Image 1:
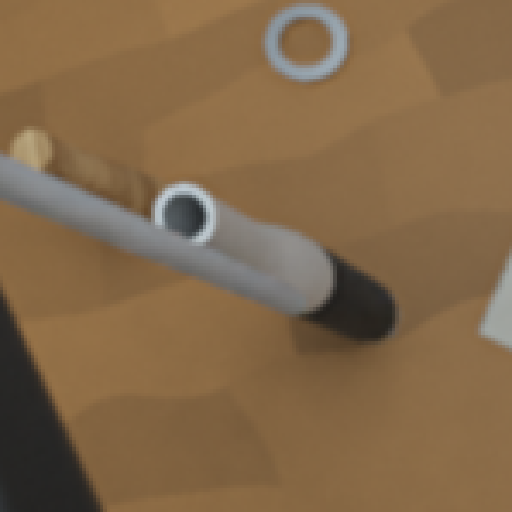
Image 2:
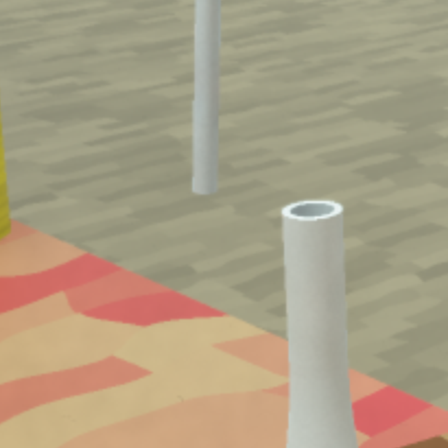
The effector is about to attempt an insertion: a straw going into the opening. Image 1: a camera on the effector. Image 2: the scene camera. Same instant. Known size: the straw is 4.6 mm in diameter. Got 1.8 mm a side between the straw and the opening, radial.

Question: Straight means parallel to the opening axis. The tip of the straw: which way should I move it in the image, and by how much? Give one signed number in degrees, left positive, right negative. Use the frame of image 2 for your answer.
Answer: -4°

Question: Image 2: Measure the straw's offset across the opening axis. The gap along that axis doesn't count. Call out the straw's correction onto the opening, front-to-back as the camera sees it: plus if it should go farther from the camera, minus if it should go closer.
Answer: -11.0 mm
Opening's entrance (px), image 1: x=184, y=215
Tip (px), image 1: x=291, y=301
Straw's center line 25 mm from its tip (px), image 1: x=232, y=275
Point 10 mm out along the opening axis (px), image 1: x=163, y=205
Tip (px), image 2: x=205, y=190
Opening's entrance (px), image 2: x=312, y=209
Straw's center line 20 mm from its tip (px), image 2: x=206, y=87
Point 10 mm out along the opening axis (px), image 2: x=310, y=157
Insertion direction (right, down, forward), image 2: [0.00, 0.98, 0.22]
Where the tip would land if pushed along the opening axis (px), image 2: x=205, y=198
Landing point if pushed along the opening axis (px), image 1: x=294, y=302
